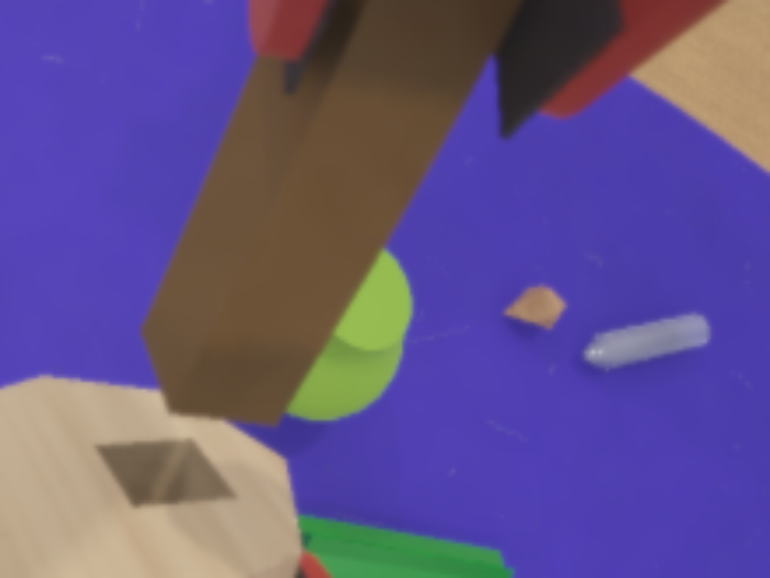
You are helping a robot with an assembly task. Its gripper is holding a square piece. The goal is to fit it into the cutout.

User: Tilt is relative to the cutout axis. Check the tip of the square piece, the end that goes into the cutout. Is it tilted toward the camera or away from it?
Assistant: Away from it
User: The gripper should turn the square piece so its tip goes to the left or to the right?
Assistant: So the tip goes to the right.
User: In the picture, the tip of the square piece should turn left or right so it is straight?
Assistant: right
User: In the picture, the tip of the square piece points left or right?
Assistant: left
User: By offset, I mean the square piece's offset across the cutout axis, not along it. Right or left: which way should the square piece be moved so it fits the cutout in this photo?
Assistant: left
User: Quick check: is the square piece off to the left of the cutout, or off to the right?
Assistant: It's off to the right.
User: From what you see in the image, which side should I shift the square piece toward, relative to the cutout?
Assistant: The left
